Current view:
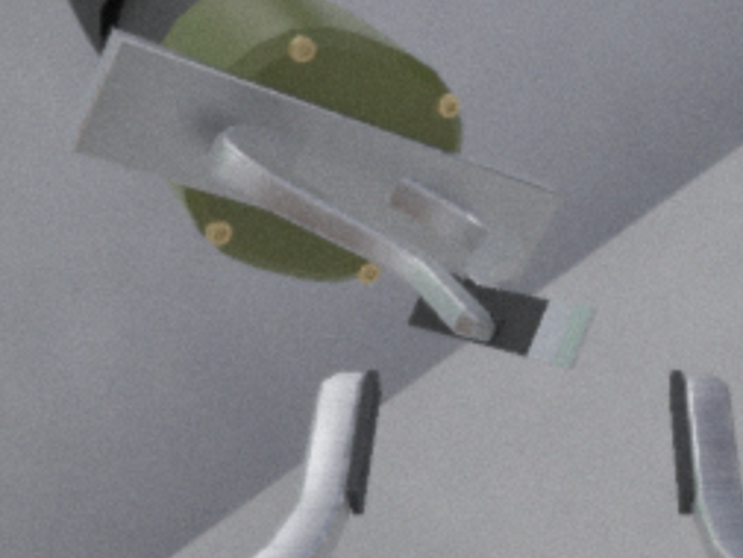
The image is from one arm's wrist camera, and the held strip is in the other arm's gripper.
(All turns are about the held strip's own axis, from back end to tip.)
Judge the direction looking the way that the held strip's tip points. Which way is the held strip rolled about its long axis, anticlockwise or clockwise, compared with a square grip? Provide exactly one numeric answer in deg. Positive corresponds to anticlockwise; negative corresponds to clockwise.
10
